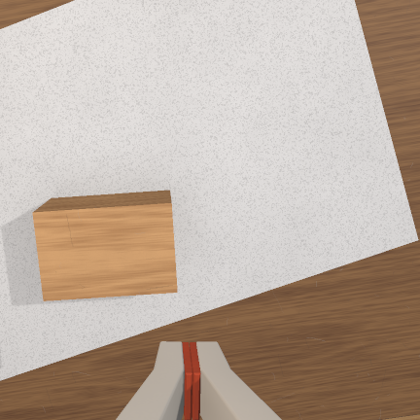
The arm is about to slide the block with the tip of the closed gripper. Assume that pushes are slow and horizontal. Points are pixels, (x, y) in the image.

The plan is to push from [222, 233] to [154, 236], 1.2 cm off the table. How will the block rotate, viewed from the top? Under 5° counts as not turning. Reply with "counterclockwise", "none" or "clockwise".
none
